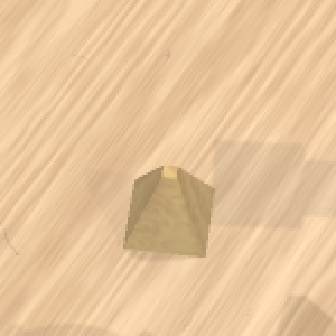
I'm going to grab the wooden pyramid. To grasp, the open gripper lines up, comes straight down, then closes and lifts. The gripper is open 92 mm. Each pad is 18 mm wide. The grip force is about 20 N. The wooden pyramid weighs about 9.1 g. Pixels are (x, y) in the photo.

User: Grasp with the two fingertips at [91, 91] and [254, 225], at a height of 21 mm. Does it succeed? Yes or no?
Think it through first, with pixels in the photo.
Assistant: Way in: clear.
The fingers overlap it by 13 mm from their tips.
They meet a corner or a slope.
That's too steep for friction to hold.
Answer: No
